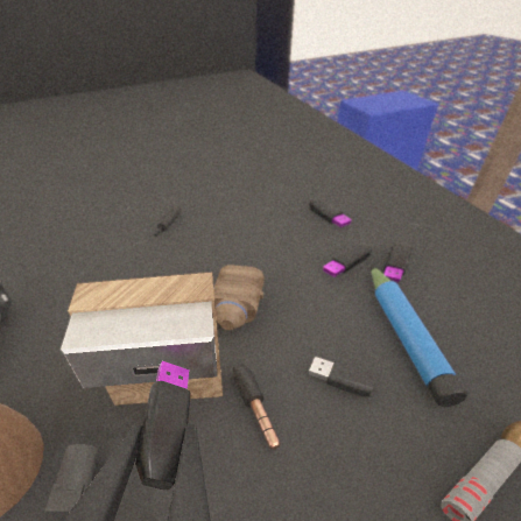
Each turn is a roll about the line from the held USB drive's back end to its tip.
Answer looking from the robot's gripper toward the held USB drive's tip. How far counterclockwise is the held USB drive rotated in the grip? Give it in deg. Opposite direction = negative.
-30
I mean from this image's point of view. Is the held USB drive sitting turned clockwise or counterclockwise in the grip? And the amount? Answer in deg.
clockwise, 30 degrees
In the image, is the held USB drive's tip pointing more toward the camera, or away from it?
away
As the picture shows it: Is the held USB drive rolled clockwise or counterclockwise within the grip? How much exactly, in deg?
clockwise, 30 degrees
